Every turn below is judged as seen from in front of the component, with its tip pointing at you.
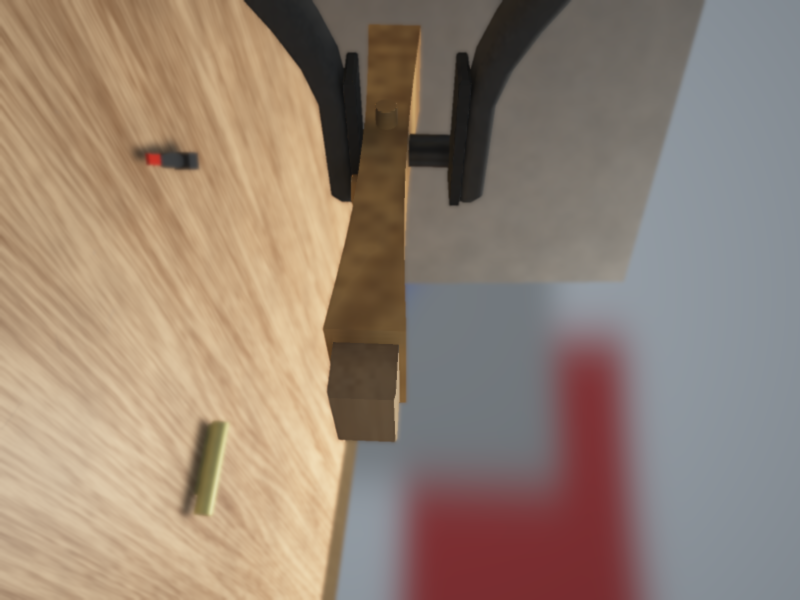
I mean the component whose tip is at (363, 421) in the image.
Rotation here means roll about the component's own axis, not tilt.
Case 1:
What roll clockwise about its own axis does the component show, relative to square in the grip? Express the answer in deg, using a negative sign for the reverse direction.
0
